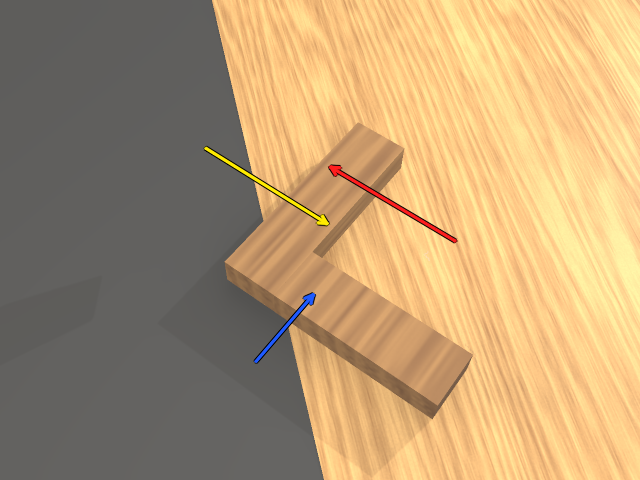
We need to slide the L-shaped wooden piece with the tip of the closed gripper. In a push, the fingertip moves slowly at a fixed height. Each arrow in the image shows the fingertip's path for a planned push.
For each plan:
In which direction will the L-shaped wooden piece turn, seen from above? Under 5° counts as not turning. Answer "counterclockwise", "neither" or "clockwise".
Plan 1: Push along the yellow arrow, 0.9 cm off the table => clockwise
